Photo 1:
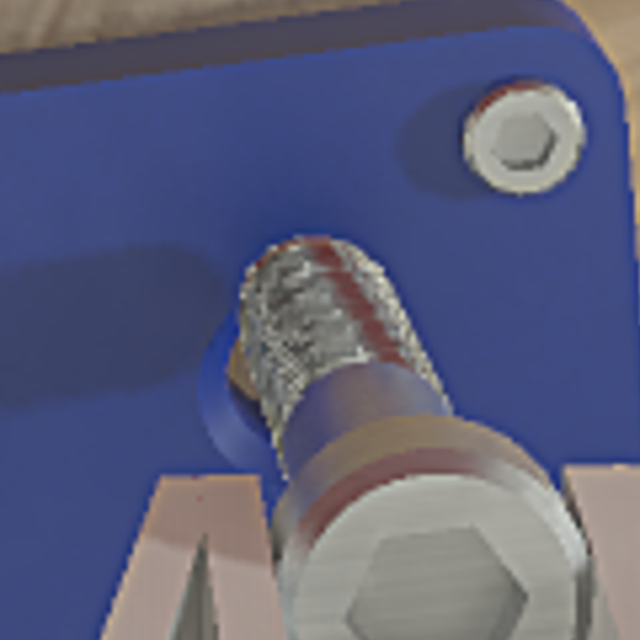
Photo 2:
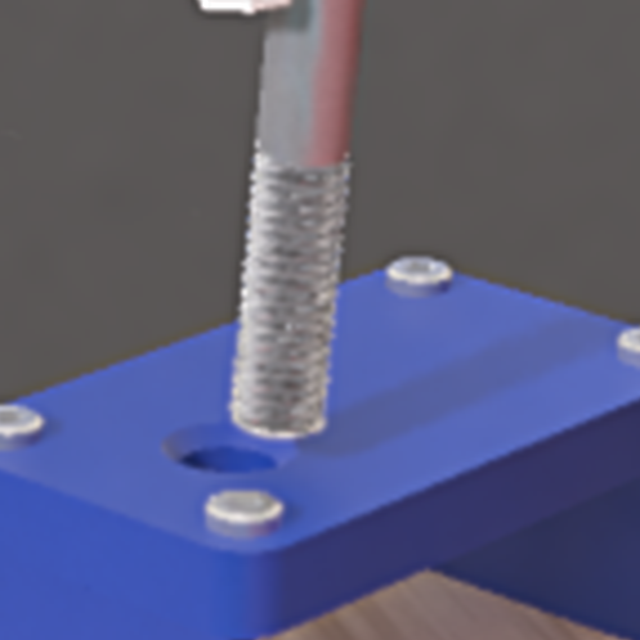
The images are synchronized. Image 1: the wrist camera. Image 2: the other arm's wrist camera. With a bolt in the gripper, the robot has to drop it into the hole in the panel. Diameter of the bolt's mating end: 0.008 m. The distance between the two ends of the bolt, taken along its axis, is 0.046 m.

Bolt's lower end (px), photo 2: (276, 421)
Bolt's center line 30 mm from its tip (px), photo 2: (310, 80)
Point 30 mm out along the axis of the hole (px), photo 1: (383, 621)

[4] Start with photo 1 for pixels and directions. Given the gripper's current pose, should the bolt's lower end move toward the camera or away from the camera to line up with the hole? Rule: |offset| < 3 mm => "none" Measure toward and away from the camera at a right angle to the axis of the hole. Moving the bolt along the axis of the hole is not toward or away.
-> Away
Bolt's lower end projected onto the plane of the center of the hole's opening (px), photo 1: (306, 284)
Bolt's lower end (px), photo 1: (314, 309)
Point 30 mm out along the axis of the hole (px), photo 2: (237, 104)
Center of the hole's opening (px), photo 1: (311, 385)
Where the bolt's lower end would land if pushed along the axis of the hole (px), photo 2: (275, 465)
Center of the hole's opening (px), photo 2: (229, 447)

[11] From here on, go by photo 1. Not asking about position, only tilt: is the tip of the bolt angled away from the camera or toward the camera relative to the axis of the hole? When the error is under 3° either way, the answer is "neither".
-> Away

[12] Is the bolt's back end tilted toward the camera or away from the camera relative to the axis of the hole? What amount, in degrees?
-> Toward, 4.7°
